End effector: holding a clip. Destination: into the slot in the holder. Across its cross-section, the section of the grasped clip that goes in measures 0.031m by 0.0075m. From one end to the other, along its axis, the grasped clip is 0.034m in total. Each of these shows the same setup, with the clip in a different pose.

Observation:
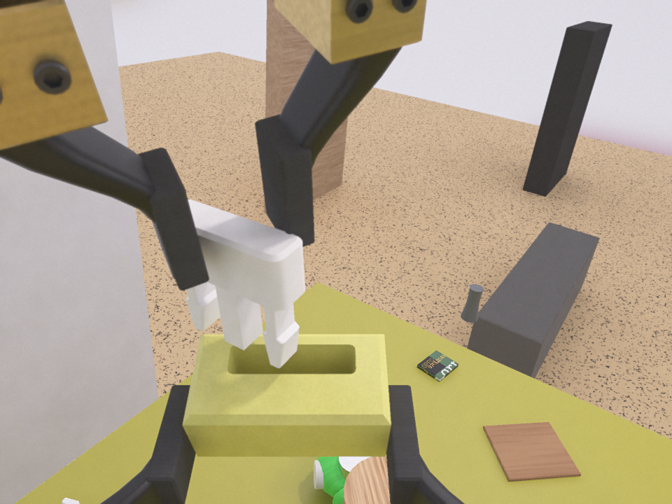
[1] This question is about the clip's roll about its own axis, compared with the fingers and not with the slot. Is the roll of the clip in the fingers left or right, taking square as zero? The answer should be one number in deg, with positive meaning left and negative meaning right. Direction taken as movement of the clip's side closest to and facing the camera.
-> -31

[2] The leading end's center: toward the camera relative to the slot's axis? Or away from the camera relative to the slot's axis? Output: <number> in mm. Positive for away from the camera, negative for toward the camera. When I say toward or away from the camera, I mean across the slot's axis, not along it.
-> 7.0

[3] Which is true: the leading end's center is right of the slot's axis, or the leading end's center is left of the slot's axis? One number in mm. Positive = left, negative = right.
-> 10.9
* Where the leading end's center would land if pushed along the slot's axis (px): [245, 343]
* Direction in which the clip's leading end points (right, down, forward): [0.02, 0.83, 0.56]

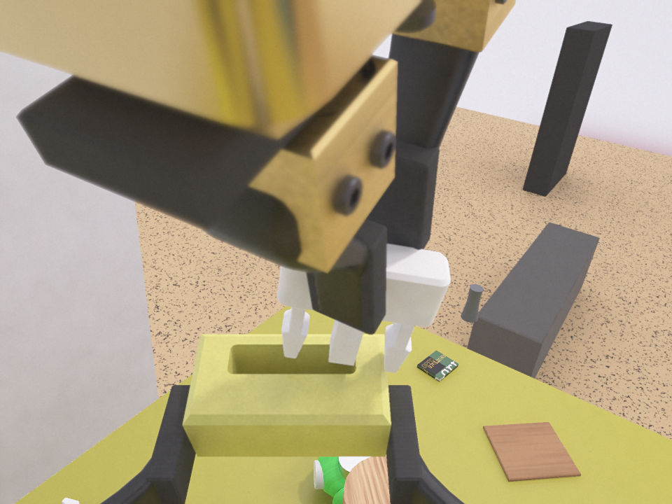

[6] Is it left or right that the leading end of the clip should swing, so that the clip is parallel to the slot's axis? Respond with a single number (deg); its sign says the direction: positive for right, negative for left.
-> 9

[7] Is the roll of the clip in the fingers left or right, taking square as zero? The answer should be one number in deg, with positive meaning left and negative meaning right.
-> -25

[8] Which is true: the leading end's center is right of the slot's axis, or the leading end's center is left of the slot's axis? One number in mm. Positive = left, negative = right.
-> -12.4
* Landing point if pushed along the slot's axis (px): [341, 358]
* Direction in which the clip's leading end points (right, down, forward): [-0.16, 0.73, 0.66]

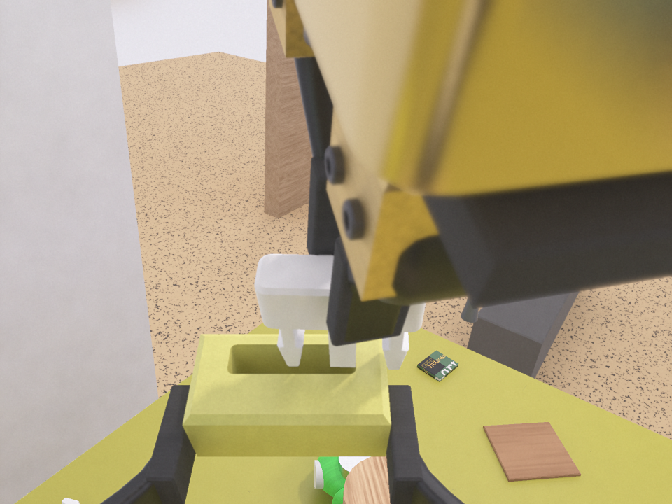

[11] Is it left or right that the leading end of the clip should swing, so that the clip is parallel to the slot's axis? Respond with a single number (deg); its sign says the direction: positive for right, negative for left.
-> -2

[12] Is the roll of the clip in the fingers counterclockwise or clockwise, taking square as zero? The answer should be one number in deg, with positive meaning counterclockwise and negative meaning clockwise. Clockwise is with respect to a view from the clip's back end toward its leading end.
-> -16

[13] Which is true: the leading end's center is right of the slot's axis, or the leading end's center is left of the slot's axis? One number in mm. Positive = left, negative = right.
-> -12.9
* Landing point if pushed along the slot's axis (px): [343, 357]
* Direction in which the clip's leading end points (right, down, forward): [0.03, 0.64, 0.77]

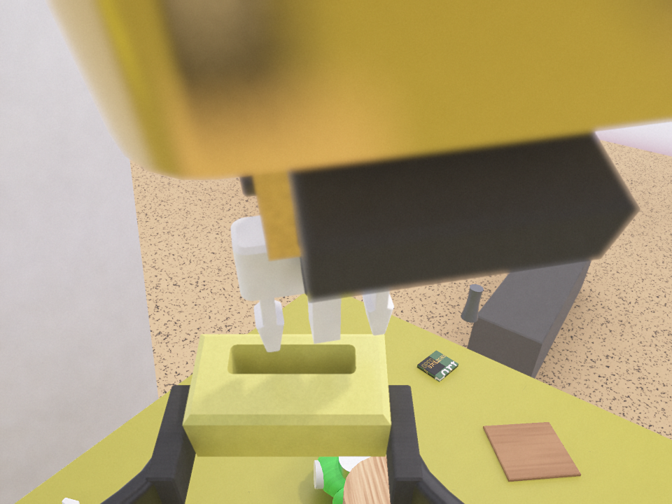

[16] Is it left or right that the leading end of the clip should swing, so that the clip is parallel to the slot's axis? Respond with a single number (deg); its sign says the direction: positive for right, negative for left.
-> 1

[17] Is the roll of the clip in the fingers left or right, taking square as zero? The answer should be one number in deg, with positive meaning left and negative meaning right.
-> -1

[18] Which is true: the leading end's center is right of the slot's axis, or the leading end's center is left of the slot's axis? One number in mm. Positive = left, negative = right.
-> -8.3
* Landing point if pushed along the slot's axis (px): [325, 357]
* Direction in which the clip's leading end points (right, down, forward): [0.00, 0.72, 0.69]

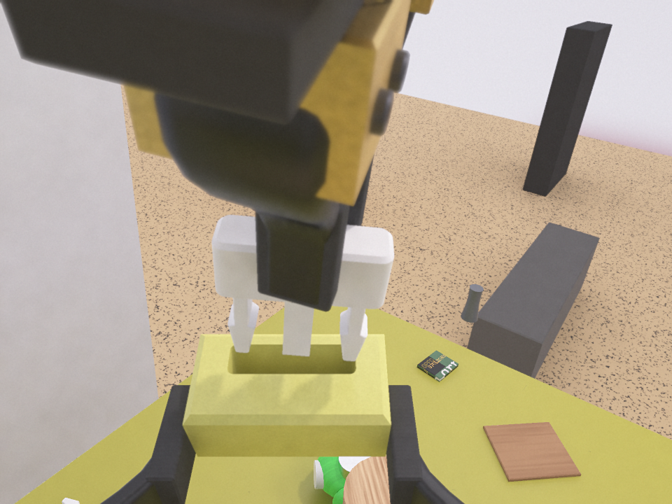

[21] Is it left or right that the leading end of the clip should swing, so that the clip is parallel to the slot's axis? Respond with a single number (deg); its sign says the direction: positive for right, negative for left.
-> 6

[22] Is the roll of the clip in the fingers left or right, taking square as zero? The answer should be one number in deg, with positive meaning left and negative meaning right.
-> -14

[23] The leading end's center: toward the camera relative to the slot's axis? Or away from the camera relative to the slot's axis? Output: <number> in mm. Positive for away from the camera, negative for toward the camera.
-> -2.2

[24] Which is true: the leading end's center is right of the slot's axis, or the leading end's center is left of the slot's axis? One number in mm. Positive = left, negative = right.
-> -1.5
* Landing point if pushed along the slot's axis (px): [299, 365]
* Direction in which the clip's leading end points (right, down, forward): [-0.09, 0.74, 0.66]

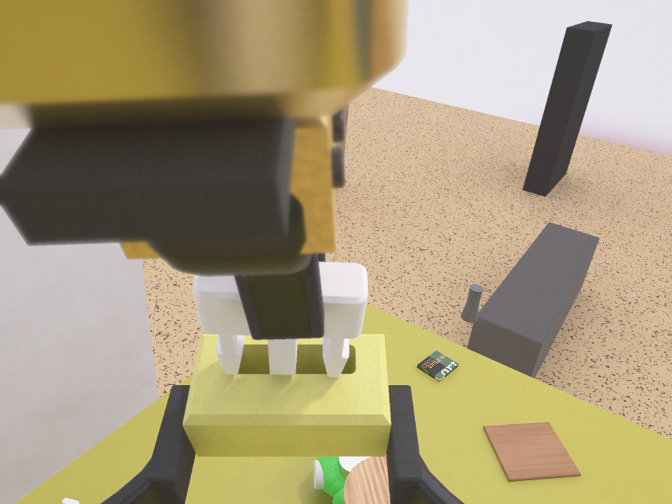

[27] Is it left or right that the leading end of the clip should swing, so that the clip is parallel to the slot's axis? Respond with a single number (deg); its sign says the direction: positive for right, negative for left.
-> 3

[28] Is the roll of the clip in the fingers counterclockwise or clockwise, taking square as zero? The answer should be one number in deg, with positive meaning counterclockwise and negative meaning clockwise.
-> 0

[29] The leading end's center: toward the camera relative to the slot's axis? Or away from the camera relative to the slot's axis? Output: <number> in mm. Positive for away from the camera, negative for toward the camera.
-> -1.3

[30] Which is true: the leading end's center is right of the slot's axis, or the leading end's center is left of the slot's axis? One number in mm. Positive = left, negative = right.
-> 2.2
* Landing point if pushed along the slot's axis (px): [284, 364]
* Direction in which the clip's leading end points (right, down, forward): [-0.06, 0.66, 0.75]

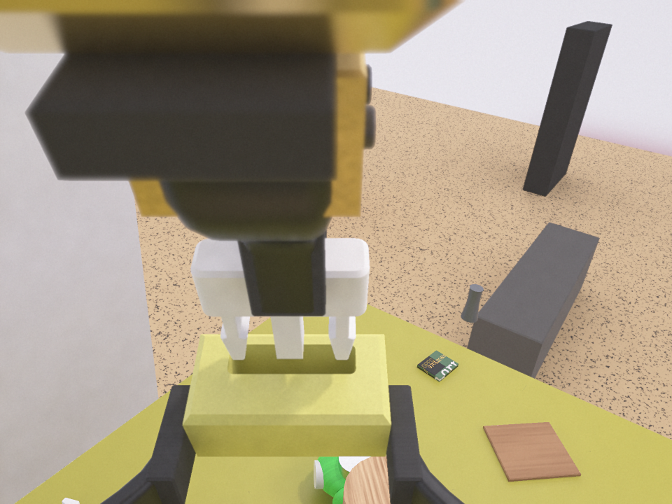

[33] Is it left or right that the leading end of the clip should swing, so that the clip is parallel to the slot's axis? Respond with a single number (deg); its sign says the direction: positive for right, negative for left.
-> 0

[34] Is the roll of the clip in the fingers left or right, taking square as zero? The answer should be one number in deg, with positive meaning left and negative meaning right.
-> 0

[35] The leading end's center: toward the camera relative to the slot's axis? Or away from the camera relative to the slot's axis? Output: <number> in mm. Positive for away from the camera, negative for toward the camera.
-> 0.0

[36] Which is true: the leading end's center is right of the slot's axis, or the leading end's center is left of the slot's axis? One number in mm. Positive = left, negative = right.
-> 0.0
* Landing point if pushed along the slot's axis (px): [292, 358]
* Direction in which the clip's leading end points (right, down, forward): [0.00, 0.67, 0.74]
